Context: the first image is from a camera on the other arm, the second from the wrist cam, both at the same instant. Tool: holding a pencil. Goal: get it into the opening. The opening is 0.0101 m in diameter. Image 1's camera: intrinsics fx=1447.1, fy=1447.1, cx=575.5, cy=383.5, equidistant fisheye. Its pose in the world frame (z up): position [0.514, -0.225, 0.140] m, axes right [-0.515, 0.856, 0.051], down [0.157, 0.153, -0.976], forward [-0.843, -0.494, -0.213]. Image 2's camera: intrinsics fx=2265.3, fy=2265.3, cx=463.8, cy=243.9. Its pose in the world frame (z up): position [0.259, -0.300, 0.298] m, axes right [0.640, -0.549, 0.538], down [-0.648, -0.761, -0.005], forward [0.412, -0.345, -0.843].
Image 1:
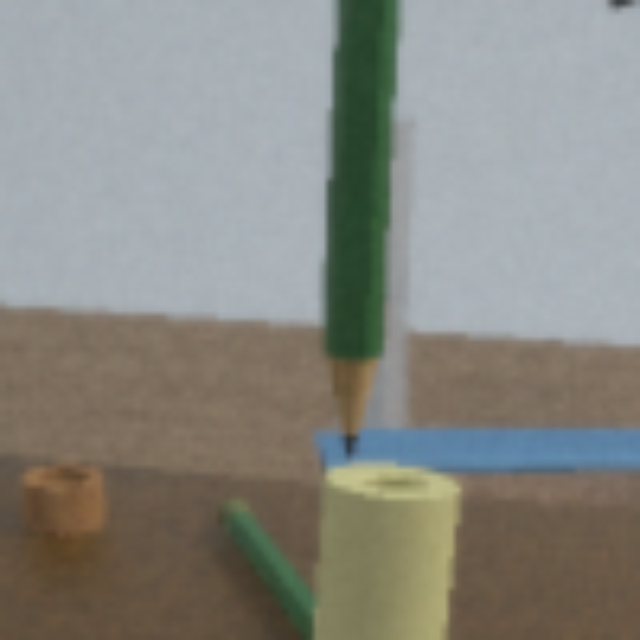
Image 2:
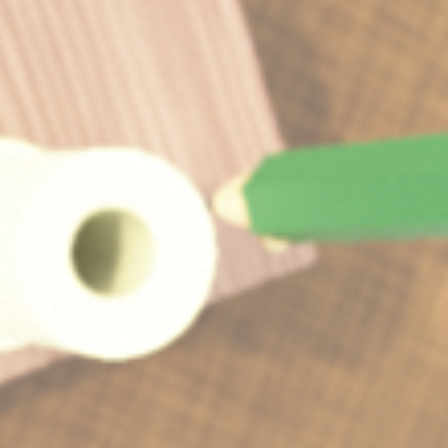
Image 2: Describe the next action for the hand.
Tilt the pencil's rear end 2° down in the image and 4° closer to the camera, pivoting on its leading end. Shift the pencil 5.7 mm down in the image and 8.3 mm closer to the camera. Then slide it straight in.
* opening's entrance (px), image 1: x=392, y=481
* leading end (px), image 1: x=349, y=457
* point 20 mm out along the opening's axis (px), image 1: x=403, y=360
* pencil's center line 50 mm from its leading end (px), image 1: x=361, y=139
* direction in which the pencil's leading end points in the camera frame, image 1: [-0.07, 0.97, 0.22]
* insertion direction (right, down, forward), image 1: [-0.11, 0.98, 0.16]
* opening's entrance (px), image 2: x=116, y=253
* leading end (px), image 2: x=208, y=204
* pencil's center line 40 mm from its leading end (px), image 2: x=395, y=189
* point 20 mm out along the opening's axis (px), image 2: x=184, y=258
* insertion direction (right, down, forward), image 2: [-0.47, -0.02, 0.88]
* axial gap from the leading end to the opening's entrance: 4.9 mm
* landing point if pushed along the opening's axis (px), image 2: x=191, y=203
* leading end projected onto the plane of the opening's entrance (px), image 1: x=346, y=487
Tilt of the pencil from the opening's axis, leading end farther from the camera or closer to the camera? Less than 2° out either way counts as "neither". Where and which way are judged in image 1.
farther
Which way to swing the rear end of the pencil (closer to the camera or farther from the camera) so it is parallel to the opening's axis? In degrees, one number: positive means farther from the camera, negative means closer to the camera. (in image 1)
3
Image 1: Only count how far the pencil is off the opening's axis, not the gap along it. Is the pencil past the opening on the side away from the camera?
No
